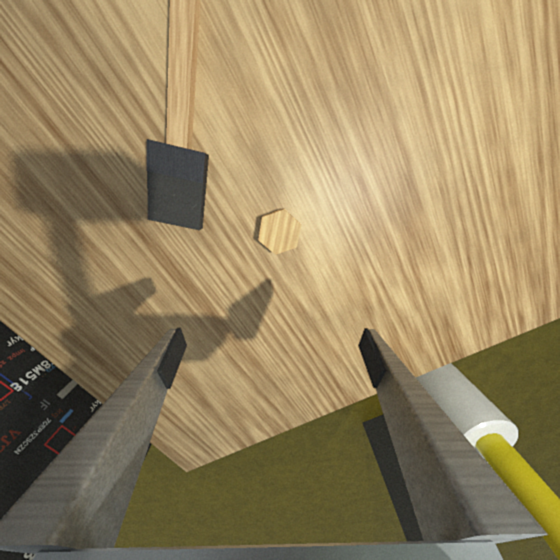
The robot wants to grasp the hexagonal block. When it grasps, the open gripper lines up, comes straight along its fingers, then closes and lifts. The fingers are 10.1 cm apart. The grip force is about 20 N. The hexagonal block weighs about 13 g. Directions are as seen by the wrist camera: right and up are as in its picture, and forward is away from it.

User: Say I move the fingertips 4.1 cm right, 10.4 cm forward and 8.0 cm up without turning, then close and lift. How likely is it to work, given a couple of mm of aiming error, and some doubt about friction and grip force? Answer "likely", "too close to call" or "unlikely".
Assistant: unlikely
